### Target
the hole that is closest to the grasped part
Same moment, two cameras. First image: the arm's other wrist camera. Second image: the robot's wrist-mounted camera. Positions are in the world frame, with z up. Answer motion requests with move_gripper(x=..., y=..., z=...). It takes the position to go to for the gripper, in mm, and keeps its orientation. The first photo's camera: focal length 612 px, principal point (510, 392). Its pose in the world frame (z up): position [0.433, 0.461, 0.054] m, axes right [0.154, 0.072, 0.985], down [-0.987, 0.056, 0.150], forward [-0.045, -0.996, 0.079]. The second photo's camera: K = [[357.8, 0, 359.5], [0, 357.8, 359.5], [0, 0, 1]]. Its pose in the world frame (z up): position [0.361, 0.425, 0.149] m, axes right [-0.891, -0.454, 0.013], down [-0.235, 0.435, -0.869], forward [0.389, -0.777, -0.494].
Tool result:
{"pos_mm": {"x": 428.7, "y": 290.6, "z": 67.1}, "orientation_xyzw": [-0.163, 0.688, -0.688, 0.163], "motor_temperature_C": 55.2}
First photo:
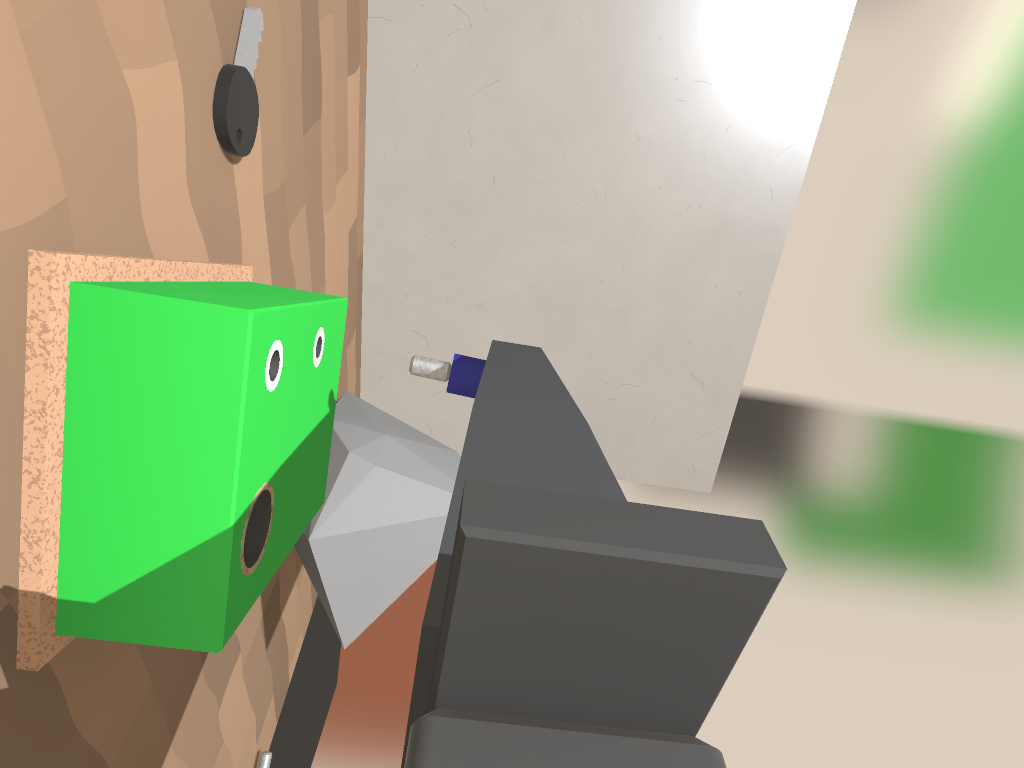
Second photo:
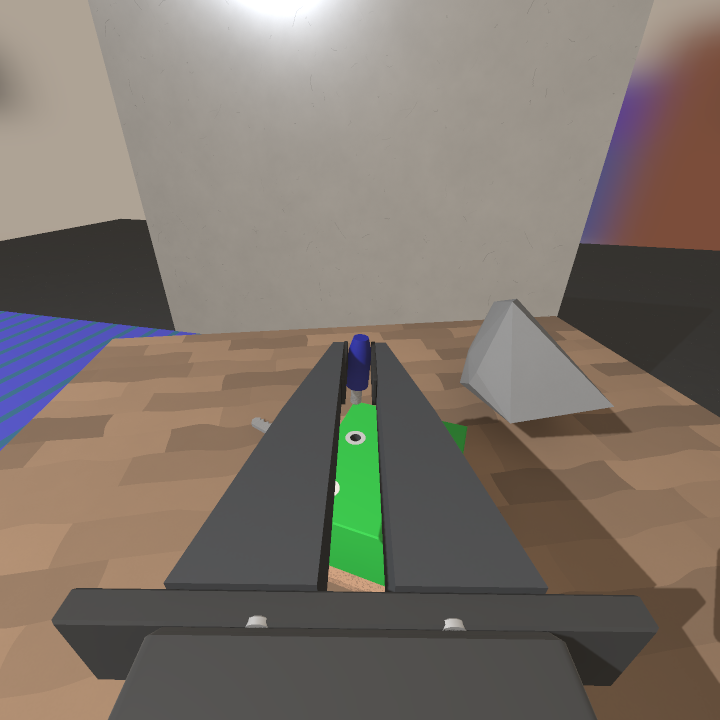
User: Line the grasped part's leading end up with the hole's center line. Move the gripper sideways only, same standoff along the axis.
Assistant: move_gripper(x=429.4, y=289.1, z=67.1)
